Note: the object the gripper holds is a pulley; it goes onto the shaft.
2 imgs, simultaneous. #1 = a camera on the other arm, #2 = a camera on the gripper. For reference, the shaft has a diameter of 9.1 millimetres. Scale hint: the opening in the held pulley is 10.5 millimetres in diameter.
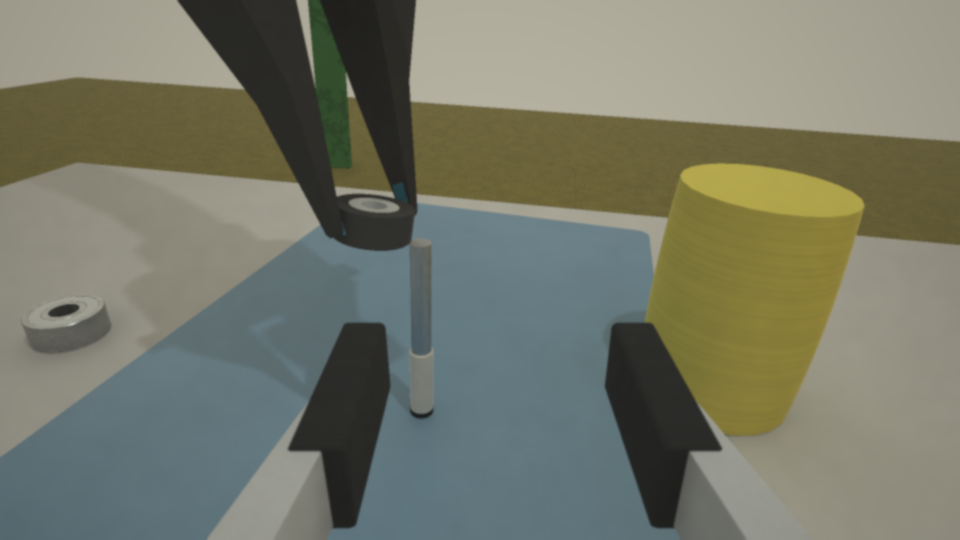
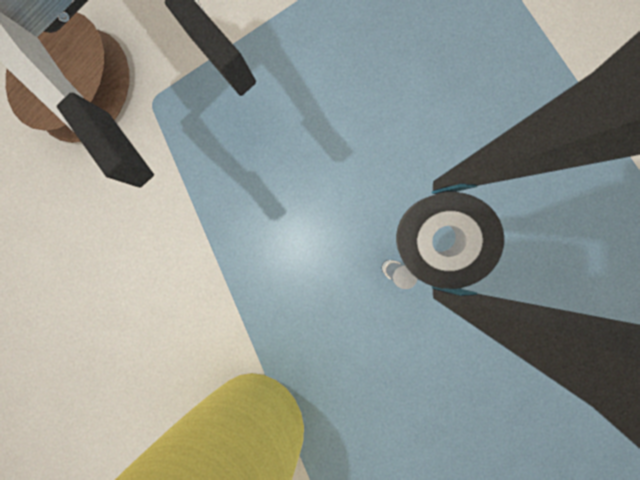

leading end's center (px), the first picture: (371, 237)
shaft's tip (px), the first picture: (420, 242)
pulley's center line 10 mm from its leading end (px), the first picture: (373, 213)
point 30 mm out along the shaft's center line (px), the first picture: (420, 172)
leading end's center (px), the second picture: (440, 237)
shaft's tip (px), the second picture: (405, 277)
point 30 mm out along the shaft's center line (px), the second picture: (417, 285)
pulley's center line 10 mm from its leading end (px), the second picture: (446, 240)
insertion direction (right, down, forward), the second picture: [0.20, 0.06, 0.98]
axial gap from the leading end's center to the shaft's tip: 0.3 cm
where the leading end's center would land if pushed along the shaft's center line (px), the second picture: (438, 238)
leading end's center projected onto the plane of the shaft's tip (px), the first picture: (371, 244)

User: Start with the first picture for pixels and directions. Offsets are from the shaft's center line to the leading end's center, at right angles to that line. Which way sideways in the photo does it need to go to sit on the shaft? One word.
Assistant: right

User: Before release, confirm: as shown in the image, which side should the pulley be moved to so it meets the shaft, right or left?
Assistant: Right

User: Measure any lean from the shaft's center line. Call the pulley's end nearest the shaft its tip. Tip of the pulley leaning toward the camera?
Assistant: Yes

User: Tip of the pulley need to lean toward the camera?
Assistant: No

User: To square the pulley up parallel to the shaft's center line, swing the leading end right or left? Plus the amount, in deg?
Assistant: right, 8°

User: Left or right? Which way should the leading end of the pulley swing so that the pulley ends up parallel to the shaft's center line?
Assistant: right

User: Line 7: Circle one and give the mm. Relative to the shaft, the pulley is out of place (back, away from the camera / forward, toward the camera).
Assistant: Forward, toward the camera, 1 mm
